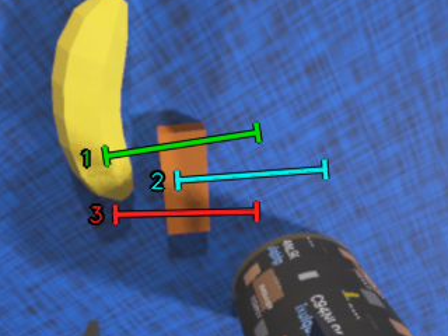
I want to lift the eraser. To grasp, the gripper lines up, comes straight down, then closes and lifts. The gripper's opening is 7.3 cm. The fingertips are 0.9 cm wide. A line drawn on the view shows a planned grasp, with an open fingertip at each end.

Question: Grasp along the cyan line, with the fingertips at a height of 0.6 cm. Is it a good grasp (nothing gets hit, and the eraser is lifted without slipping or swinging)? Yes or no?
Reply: No
